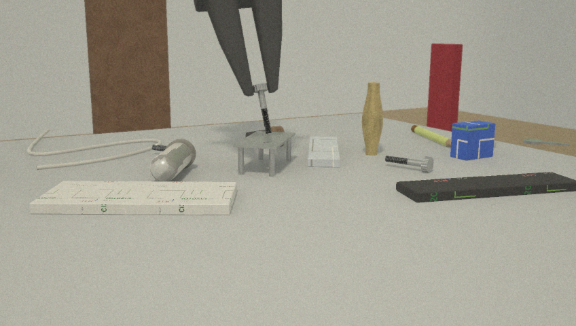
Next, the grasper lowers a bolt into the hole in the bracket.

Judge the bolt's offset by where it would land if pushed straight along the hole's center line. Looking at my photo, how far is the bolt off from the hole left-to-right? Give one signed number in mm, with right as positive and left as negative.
+1.9 mm
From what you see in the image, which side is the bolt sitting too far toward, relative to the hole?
The right
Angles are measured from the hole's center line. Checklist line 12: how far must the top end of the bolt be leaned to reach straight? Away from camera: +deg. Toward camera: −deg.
-14.6°
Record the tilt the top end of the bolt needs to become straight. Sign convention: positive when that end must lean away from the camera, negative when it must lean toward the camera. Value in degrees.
-14.6°
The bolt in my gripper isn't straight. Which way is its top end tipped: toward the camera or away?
Away from the camera.
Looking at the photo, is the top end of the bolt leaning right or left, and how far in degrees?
Left, 10.6°
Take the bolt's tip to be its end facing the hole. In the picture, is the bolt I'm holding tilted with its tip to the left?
No
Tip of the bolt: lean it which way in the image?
Left
